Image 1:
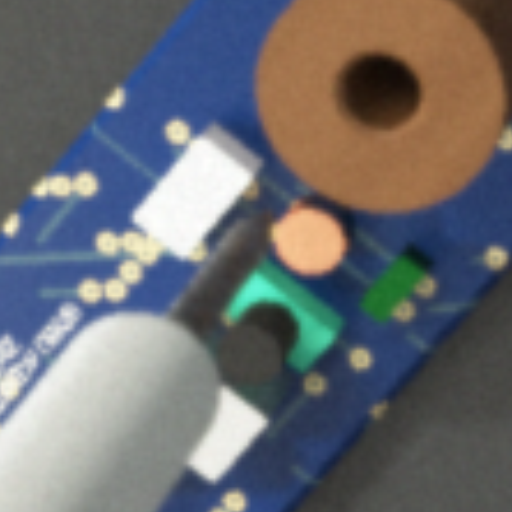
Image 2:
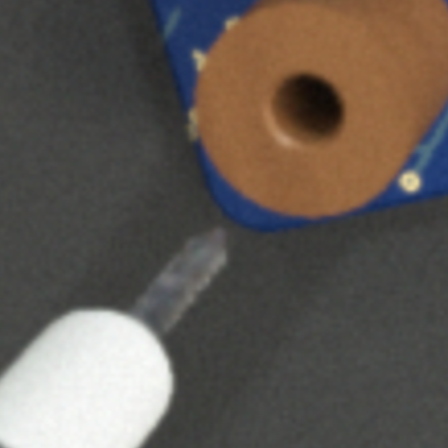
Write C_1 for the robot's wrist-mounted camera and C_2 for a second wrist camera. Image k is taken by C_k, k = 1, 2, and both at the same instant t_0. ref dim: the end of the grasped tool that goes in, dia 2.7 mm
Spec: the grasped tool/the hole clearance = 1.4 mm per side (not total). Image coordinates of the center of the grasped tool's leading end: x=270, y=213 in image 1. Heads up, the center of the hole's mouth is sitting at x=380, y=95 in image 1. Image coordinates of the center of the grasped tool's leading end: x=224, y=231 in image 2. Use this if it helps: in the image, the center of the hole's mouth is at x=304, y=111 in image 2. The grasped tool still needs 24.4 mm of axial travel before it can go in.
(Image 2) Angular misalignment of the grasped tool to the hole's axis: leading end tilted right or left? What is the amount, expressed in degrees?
0°
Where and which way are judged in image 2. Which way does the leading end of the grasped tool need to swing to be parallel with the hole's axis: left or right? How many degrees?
0°
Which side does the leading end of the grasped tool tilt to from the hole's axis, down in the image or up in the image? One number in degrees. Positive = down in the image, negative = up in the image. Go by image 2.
0
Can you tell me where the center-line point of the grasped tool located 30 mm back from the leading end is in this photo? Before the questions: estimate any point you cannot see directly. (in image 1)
x=103, y=439
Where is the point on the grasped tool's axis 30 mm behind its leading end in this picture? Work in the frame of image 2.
x=63, y=420
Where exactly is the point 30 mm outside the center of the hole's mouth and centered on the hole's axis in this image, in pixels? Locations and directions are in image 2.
x=180, y=254
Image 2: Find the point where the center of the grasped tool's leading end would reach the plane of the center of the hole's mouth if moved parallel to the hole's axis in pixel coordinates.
x=319, y=117
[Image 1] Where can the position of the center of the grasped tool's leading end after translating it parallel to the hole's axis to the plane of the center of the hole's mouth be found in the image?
x=374, y=77
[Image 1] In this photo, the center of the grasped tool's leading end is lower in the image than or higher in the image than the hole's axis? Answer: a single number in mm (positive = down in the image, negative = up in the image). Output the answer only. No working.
-1
